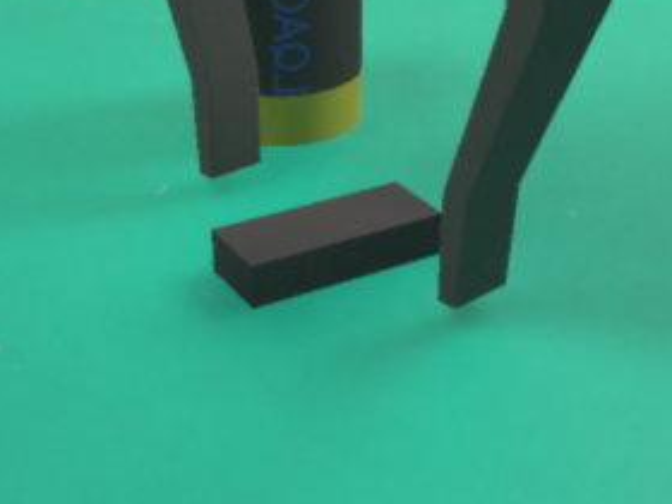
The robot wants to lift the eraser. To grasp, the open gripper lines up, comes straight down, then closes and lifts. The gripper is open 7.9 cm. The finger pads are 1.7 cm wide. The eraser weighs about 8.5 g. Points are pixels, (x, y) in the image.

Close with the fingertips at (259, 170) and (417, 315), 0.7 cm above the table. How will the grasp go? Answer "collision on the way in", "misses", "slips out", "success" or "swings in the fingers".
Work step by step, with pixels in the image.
Way in: clear.
The fingers overlap it by 0.4 cm from their tips.
Width at the pads: 2.0 cm
Once gripped, the pads press on it head-on.
Weight: about 8.5 g
Center of mass: (328, 241), 0.0 cm horizontally from the middle of where it's gripped
The pads can hold that.
Answer: success
